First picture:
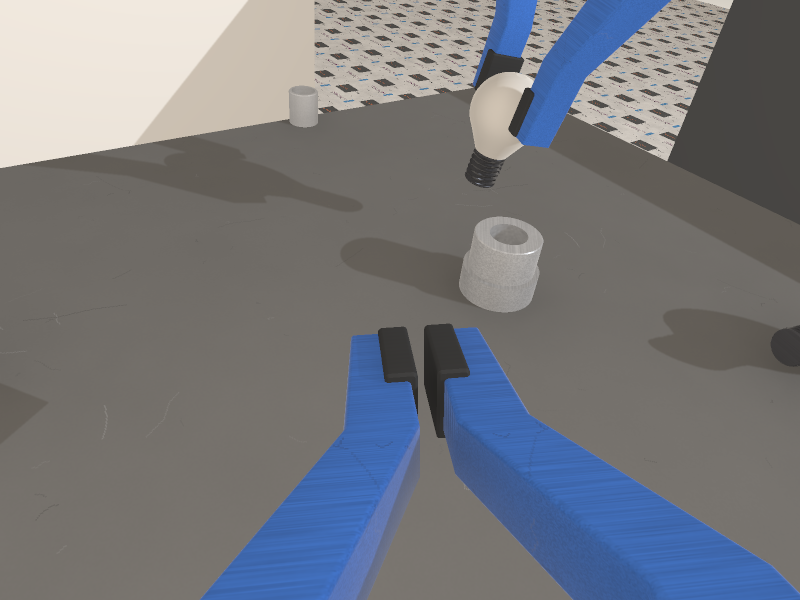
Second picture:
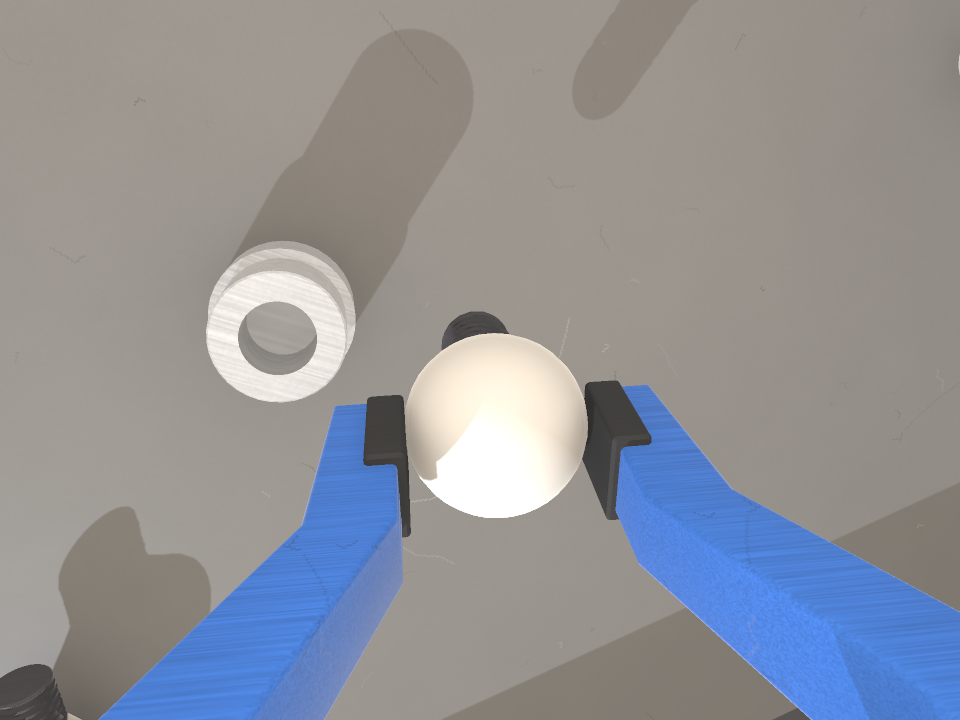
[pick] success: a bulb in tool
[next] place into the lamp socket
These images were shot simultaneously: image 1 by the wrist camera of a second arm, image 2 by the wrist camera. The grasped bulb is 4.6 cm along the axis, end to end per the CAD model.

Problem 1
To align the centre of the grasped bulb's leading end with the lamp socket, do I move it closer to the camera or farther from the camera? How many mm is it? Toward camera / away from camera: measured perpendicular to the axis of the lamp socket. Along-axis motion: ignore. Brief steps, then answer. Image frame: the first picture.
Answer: The first picture: leading end at (479, 179), lamp socket at (509, 234)
The second picture: leading end at (475, 341), lamp socket at (278, 338)
Let g be the gap along the axis, d the offset away from the first picture's camera, and s the offset to the right in the first picture
s ≈ -16.5 mm
In the first picture it looks 20.0 mm out along the axis: 0.86 g + 0.51 d + 0.02 s = 20.0
In the second picture it looks 37.1 mm across the axis (right is positive): 0.99 d - 0.16 s = 37.1
Solving: g = 3.0 mm, d = 34.8 mm
So: closer, 34.8 mm

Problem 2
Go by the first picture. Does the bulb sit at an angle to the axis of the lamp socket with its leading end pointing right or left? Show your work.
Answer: Leading end at (479, 179)
30 mm back along its center line: (505, 115)
If it were straight, that would be at (492, 111)
The difference has a component of 13.6 px right
At about 2.52 px/mm, that's 13.6 / 2.52 = 5.4 mm
Its tail end leans asin(5.4 / 30) = 10° that way, so its leading end points left
So: left

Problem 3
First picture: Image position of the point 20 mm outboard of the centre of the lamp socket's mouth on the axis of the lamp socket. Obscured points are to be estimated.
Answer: (520, 187)

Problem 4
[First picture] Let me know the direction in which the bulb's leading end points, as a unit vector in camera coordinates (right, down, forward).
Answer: [-0.26, 0.72, 0.64]

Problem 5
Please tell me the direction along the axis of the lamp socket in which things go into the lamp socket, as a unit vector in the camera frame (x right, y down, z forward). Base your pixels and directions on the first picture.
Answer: [-0.09, 0.77, 0.63]

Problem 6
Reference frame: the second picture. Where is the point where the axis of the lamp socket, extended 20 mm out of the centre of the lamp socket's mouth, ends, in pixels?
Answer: (269, 370)

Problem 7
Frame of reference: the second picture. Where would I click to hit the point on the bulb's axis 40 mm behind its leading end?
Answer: (502, 454)

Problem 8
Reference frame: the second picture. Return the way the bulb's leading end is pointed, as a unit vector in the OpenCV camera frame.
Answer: [-0.10, -0.45, 0.89]

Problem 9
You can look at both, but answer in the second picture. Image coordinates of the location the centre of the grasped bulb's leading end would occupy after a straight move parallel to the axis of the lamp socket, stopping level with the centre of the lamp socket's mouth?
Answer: (472, 337)

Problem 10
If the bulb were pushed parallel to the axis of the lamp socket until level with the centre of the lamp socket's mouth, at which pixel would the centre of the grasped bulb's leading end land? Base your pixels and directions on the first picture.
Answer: (478, 185)

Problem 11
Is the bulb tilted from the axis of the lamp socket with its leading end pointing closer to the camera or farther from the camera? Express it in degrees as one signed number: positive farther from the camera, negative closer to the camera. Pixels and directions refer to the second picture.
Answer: -8
